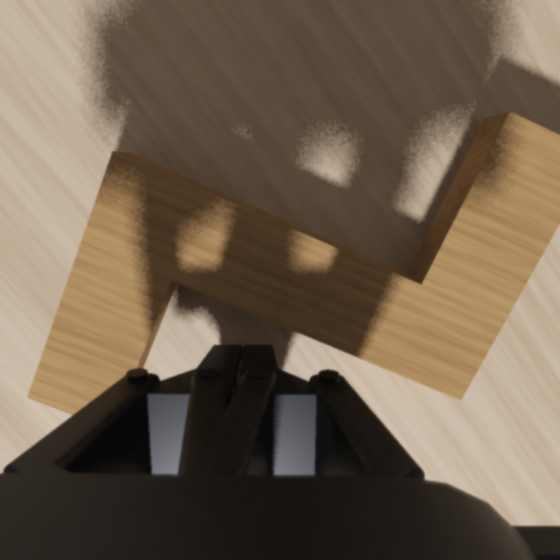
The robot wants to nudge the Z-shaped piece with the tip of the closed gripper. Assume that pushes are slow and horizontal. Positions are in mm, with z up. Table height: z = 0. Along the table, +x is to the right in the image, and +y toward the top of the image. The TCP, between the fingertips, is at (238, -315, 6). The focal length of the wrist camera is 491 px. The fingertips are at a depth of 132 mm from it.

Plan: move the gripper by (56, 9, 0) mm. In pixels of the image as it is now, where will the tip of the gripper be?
(455, 350)

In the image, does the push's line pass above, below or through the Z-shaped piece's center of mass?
Below it

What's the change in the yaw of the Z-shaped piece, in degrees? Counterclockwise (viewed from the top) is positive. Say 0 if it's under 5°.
15
